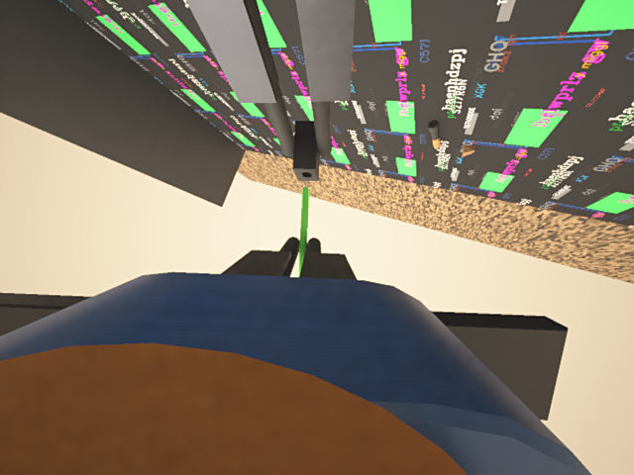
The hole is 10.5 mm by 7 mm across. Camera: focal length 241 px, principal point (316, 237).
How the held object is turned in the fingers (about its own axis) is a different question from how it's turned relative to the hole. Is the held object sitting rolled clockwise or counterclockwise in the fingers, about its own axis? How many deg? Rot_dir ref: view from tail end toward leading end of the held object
Unclear from this view: somewhere between 26° clockwise and 15° counterclockwise. A closer look or another angle would help.
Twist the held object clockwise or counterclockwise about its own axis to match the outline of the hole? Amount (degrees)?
Unclear from this view: probably between 12° clockwise and 29° counterclockwise. A closer look or another angle would help.
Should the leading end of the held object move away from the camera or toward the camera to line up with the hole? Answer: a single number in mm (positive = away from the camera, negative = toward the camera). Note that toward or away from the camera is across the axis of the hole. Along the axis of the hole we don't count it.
0
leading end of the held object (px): (306, 187)
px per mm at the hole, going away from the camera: 0.5
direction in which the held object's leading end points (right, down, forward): [0.04, -0.99, 0.11]
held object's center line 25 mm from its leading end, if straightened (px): (304, 221)
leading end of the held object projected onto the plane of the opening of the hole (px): (306, 174)
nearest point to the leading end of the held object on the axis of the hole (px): (306, 188)
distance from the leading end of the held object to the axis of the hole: 0 mm
